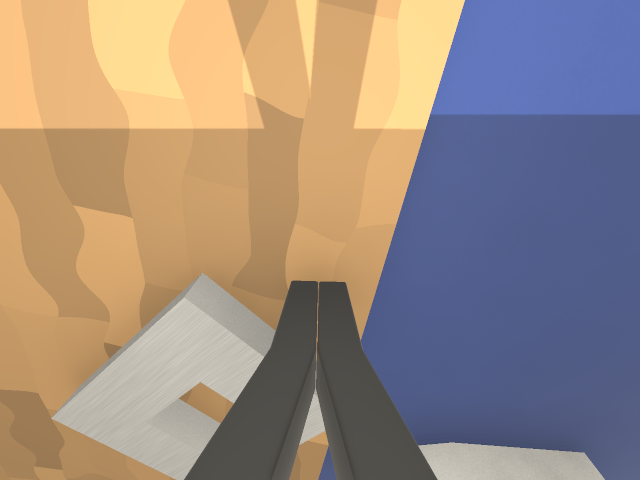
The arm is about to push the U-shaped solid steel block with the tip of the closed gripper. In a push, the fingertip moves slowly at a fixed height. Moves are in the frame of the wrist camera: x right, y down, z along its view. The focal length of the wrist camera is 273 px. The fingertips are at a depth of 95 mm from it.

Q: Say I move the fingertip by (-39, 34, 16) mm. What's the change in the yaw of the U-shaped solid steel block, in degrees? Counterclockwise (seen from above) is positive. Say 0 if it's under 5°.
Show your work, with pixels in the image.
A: The push goes from (318, 300) to (221, 374).
In the image, it goes mostly left.
The center of mass is at (195, 395). Projected to the push's height, it's at (198, 389).
The push's line passes through the center of mass.
Pushing left, through the center of mass, slides it with almost no turn.
Answer: 0
